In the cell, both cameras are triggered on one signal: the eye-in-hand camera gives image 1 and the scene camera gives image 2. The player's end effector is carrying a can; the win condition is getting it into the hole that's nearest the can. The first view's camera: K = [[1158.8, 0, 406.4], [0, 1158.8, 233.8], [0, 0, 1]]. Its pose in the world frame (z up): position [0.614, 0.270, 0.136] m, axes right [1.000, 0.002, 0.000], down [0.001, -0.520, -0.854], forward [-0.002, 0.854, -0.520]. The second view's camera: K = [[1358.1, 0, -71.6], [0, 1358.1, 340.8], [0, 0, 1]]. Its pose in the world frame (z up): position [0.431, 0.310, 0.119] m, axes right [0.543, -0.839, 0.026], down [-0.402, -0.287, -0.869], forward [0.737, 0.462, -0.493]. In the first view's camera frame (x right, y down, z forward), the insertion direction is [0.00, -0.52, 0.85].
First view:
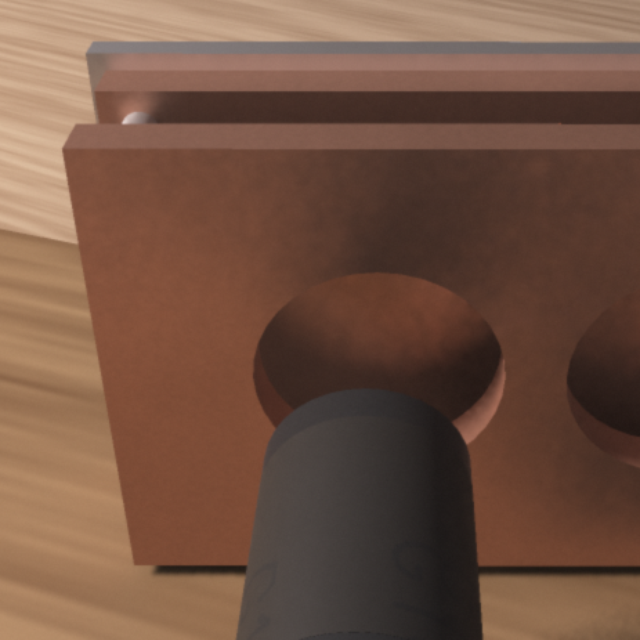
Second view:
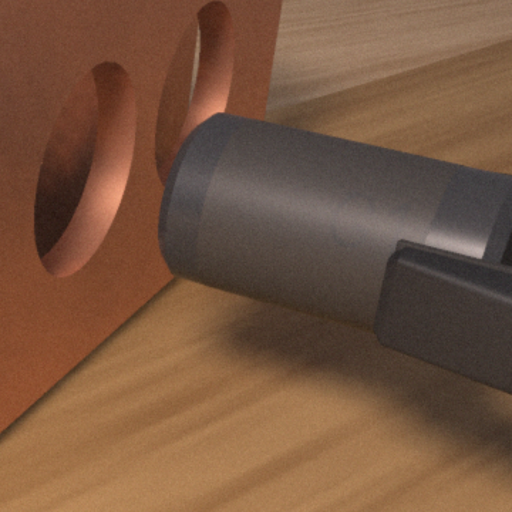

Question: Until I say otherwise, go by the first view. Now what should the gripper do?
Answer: It's lined up and straight, so slide it straight in.
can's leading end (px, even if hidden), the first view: (368, 458)
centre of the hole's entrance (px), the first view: (379, 377)
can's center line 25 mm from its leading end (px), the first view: (361, 623)
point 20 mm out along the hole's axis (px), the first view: (375, 482)
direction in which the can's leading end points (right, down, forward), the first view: [0.00, -0.52, 0.85]
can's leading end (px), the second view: (188, 192)
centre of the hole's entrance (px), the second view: (87, 171)
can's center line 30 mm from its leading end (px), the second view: (390, 244)
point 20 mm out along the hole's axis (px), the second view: (208, 202)
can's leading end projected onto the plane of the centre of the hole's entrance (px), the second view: (85, 166)
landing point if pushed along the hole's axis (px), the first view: (371, 371)
